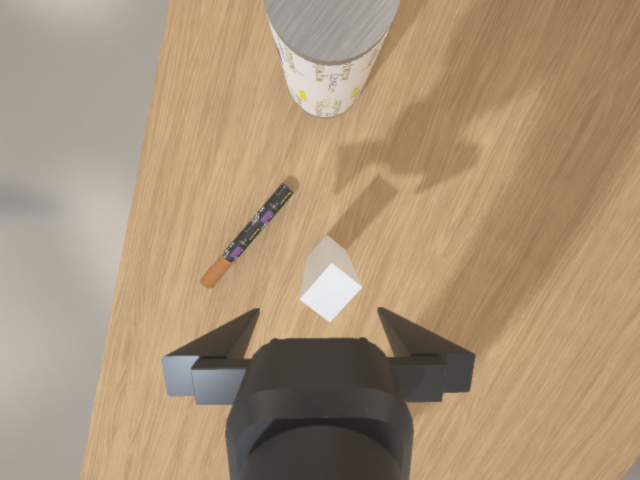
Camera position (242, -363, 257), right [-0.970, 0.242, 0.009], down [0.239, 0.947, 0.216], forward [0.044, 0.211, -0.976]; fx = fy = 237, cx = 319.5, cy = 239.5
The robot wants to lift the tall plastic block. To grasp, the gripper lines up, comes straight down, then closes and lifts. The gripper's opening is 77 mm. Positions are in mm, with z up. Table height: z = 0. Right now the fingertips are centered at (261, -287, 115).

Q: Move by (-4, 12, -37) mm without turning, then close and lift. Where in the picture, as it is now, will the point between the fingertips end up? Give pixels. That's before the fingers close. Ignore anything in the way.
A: (326, 298)

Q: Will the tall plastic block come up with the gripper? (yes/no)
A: no
